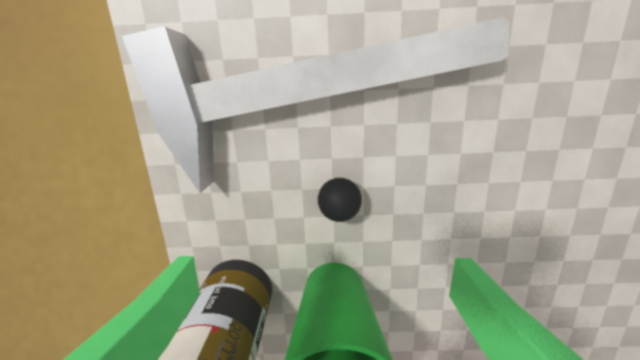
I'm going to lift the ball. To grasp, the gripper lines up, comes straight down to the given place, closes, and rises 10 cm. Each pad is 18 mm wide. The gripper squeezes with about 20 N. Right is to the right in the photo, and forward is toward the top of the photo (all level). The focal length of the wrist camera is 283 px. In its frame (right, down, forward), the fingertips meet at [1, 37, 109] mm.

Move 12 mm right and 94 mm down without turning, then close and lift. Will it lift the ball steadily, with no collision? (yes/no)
no
